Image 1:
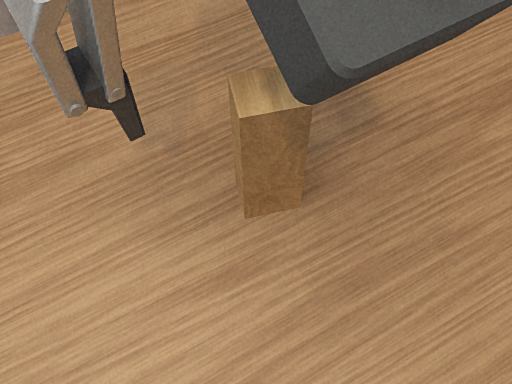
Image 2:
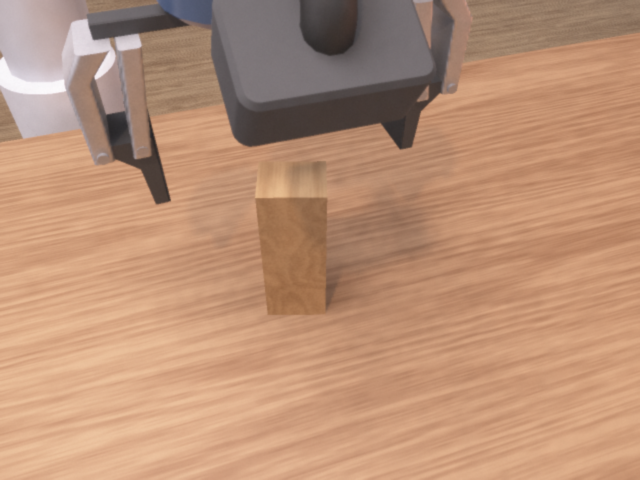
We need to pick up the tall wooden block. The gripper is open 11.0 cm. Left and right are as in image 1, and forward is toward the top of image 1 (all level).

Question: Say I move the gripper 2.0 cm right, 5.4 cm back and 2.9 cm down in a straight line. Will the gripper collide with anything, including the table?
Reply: No.
